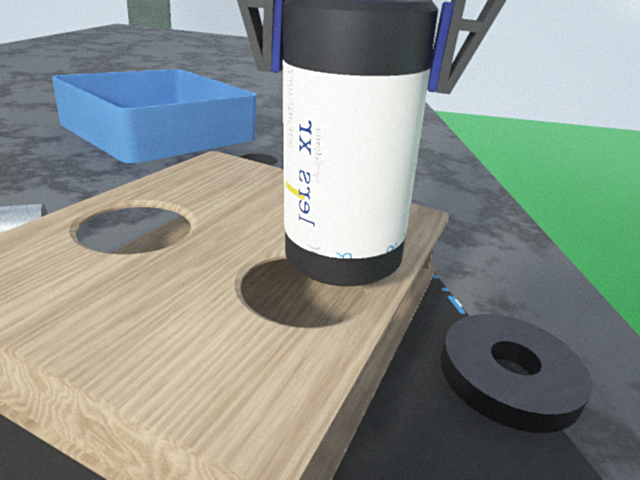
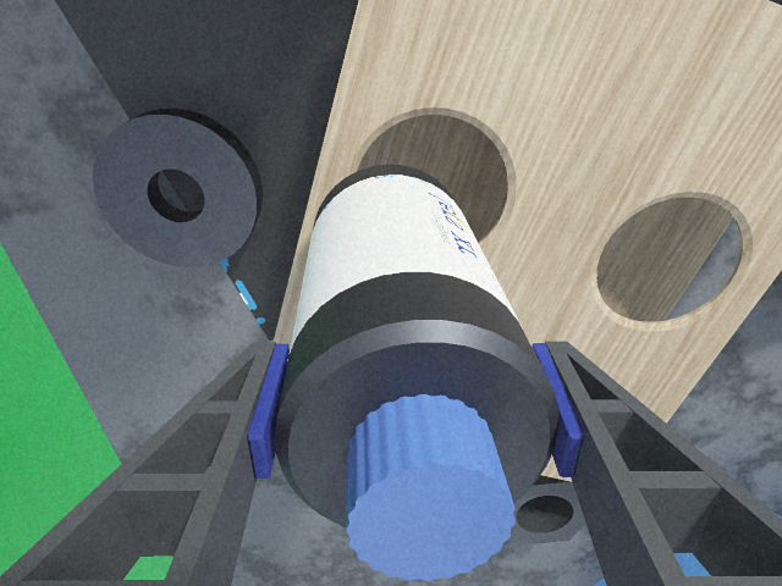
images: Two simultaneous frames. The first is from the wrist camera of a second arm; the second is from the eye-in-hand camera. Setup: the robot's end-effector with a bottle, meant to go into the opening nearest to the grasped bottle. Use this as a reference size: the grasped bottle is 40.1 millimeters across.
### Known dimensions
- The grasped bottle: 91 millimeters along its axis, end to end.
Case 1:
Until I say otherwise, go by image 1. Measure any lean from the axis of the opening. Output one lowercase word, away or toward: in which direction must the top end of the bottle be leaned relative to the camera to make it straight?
away

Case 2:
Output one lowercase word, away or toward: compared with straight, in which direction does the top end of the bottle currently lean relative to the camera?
toward

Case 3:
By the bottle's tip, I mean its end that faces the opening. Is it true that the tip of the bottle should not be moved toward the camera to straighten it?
No

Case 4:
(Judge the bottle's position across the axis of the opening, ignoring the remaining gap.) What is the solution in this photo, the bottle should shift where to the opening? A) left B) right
A

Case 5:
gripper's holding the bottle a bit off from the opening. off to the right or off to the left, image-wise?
to the right

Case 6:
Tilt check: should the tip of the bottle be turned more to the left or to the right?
left

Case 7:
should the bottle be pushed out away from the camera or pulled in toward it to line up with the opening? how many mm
pulled in toward the camera, 7.7 mm

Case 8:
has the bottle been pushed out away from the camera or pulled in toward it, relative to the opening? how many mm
pushed out away from the camera, 7.7 mm
